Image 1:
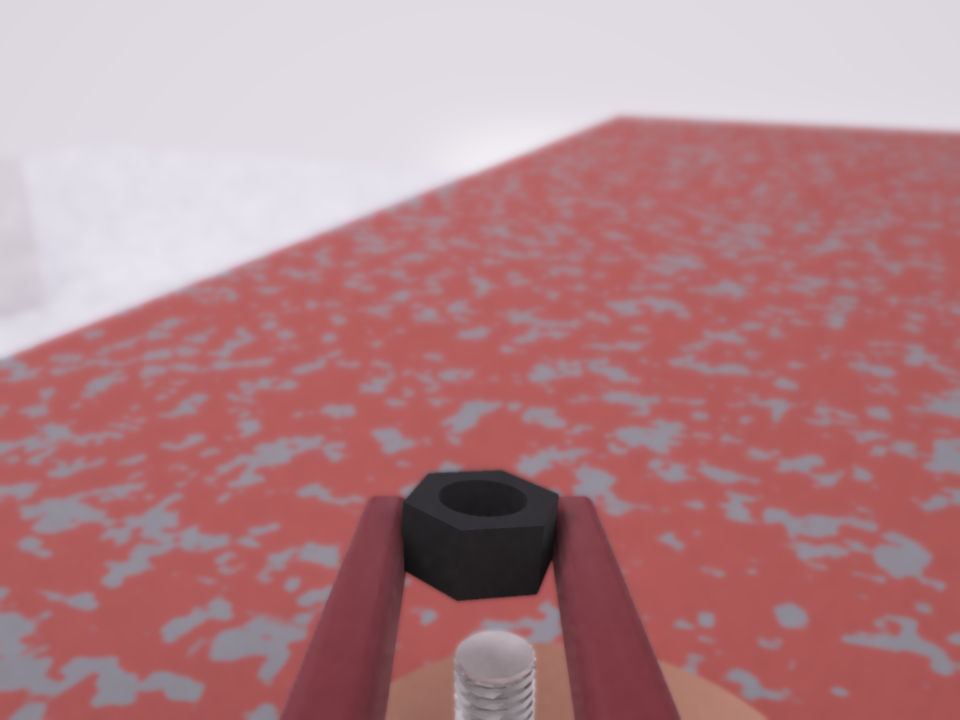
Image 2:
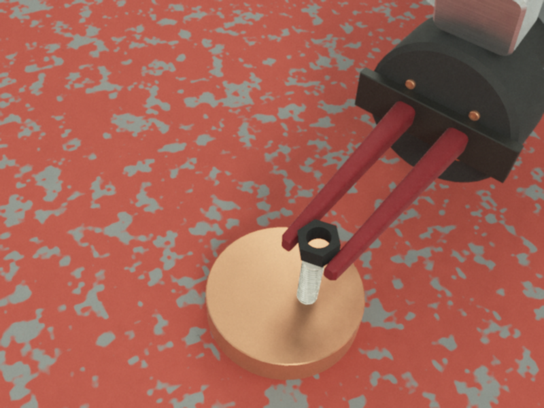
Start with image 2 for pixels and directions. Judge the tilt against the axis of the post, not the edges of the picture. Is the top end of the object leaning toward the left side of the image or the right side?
Left side
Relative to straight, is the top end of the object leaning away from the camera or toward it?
It leans 3.0 degrees toward the camera.
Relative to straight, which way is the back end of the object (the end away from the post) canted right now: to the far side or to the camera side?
Camera side
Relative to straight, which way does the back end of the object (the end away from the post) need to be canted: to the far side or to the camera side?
Far side
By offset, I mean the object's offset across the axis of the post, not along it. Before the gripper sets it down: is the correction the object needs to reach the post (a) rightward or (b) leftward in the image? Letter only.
b
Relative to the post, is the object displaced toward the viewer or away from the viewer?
Toward the viewer
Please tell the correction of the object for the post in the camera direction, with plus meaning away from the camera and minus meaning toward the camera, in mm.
+2.2 mm
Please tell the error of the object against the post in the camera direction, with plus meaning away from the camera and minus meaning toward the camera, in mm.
-2.2 mm
